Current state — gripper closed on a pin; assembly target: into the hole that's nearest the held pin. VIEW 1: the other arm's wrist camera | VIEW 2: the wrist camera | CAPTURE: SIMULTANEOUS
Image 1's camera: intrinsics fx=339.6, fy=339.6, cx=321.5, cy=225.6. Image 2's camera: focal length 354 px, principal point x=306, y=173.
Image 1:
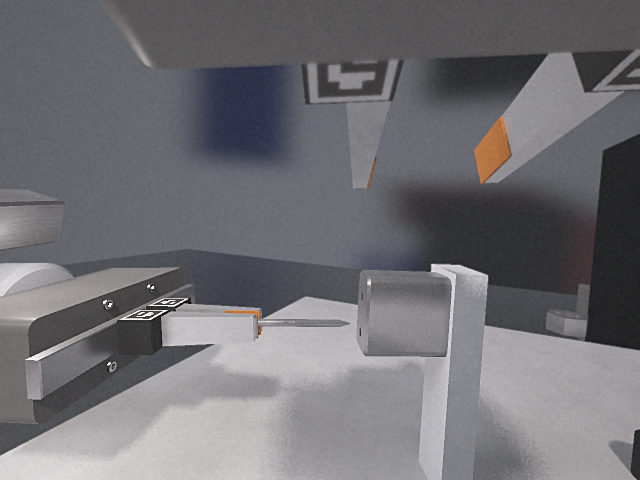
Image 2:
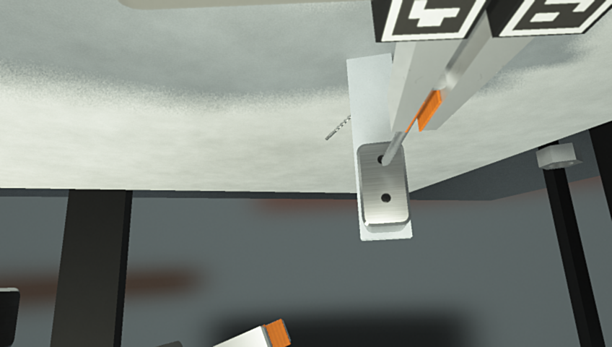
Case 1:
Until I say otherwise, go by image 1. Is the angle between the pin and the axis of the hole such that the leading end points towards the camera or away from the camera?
towards
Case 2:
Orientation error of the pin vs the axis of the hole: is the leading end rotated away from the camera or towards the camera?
towards
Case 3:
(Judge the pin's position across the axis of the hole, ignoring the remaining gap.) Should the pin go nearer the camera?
No
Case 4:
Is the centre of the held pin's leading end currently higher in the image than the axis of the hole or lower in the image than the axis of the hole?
higher
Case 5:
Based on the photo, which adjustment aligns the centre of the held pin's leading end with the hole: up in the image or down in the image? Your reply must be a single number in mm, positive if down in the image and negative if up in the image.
4.0
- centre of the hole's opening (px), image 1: x=360, y=332
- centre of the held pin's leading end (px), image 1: x=350, y=323
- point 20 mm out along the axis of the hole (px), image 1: x=319, y=331
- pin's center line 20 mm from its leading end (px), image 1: x=309, y=323
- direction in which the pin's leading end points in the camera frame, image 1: [1.00, -0.02, -0.10]
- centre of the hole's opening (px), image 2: x=382, y=159
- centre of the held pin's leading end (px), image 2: x=383, y=165
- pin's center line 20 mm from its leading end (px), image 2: x=393, y=147
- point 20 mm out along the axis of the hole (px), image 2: x=382, y=145
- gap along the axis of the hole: 5.1 mm
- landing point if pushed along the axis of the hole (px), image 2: x=383, y=168
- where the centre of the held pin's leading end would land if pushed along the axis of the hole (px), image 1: x=360, y=323
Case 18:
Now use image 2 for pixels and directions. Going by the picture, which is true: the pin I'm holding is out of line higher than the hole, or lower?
lower
